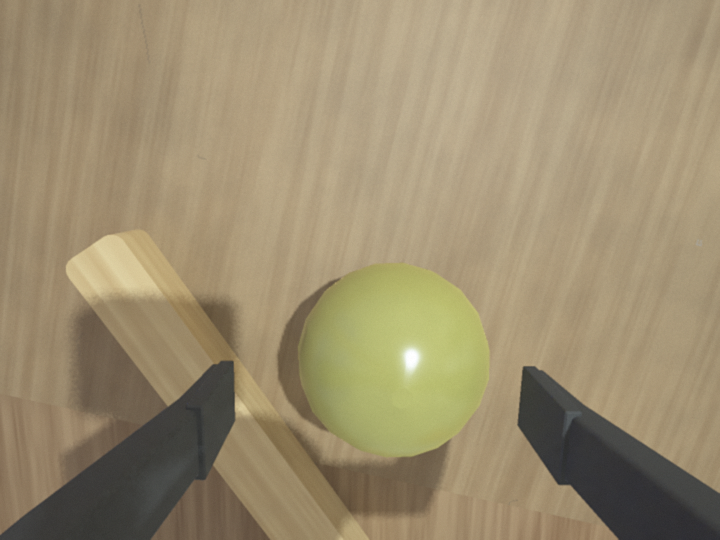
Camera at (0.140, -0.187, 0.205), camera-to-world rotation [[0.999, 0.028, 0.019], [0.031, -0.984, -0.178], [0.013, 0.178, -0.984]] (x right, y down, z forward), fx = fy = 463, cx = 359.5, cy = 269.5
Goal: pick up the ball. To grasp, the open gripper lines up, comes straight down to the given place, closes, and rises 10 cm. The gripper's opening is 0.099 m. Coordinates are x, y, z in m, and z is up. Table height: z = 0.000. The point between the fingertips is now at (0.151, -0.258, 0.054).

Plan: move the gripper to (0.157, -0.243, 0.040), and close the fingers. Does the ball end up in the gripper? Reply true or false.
true
